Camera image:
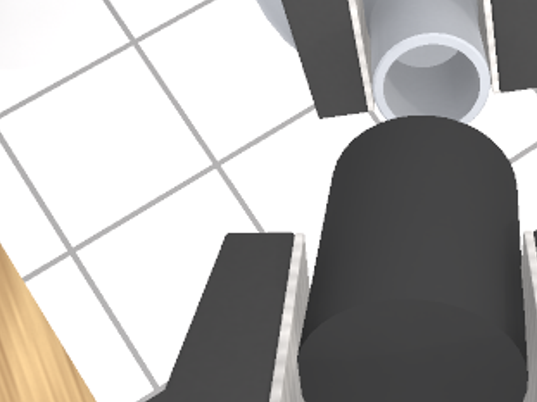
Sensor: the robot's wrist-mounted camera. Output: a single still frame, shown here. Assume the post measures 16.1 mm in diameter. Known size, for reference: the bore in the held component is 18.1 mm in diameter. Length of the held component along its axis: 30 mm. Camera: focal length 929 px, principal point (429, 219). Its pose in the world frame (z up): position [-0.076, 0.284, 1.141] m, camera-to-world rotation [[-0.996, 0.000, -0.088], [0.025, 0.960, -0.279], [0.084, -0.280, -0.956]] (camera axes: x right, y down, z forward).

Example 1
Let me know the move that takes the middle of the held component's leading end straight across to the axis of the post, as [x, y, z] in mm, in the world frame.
[-1.9, -2.7, 3.8]

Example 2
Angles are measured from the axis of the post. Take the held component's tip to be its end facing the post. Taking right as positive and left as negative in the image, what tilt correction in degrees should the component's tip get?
-6°

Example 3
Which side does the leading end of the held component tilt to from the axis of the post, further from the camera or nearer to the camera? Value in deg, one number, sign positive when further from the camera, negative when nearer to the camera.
-1

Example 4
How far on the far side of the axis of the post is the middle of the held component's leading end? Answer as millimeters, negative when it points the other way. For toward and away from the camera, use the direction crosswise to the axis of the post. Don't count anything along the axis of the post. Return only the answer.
4

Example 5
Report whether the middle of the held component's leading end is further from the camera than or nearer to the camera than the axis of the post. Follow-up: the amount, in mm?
4 mm further

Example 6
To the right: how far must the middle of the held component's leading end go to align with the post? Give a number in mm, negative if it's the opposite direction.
3

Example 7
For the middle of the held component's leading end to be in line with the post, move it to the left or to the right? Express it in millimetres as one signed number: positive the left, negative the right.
-3

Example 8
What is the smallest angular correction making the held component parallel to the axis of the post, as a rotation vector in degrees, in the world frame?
[2, -3, 5]

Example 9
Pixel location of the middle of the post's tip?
(431, 87)

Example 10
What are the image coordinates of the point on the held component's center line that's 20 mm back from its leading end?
(416, 306)

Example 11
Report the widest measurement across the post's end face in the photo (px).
118

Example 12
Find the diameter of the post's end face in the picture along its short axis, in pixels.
102

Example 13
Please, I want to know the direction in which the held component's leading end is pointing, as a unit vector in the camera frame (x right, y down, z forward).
[0.04, -0.64, 0.77]

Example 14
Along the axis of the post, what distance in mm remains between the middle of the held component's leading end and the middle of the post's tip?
17 mm

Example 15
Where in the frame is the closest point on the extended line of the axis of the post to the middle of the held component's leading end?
(441, 160)

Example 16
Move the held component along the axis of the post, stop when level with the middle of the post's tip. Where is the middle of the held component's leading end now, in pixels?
(416, 117)
